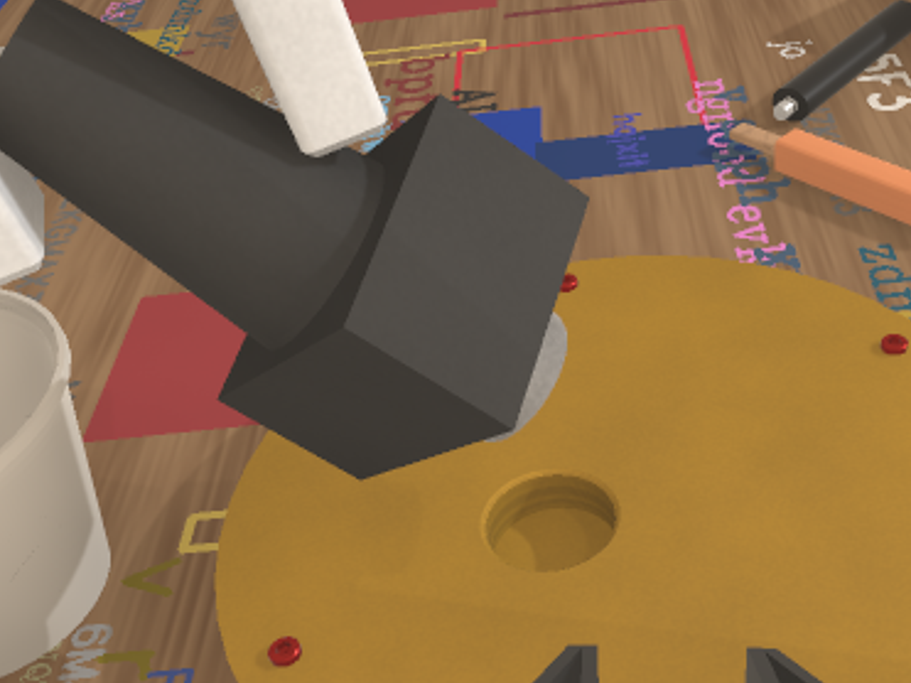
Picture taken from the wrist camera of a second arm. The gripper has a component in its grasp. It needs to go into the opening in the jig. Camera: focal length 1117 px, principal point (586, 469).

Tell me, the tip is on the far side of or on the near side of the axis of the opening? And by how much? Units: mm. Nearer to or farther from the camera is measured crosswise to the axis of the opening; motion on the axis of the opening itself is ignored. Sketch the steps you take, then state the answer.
Tip at (521, 379), opening at (549, 517)
Gap along the axis ≈ 33.8 mm
Pushed straight in, it lands at (552, 550)
Its miss has a component of 33.0 px to the near side
Scale that way ≈ 4.77 px/mm
Offset = 33.0 / 4.77 = 6.9 mm
Answer: Near side, 6.9 mm
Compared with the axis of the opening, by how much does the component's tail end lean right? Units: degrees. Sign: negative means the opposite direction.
-42
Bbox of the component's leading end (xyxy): [479, 319, 567, 441]
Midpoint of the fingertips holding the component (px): (173, 183)
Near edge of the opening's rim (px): (558, 566)
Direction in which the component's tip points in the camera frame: [0.74, 0.44, 0.50]
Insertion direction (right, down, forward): [0.10, 0.71, 0.70]
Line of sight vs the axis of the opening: 44°
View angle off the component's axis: 65°
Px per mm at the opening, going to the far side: 4.6
